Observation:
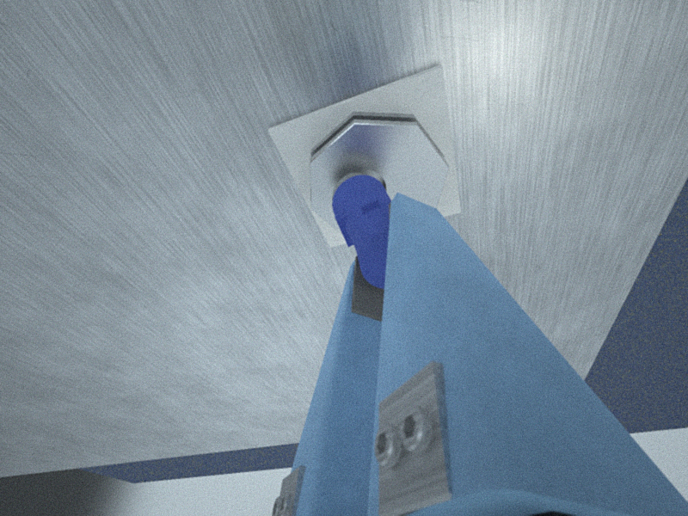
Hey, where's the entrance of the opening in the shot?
[362, 190]
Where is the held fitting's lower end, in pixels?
[355, 195]
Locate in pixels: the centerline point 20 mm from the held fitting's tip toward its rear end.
[365, 211]
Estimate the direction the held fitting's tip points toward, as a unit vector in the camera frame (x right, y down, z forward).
[-0.22, -0.53, 0.82]
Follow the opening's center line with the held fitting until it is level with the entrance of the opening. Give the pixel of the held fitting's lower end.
[354, 188]
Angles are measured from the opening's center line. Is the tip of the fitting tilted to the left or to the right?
The tip is tilted to the left.
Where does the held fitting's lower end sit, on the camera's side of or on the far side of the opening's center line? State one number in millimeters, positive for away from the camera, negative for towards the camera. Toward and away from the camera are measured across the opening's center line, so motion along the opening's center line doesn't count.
-1.9
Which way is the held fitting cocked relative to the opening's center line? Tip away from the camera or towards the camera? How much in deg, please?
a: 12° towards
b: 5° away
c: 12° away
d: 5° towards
c
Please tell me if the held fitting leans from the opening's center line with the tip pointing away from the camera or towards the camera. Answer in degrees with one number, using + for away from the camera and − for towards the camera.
12
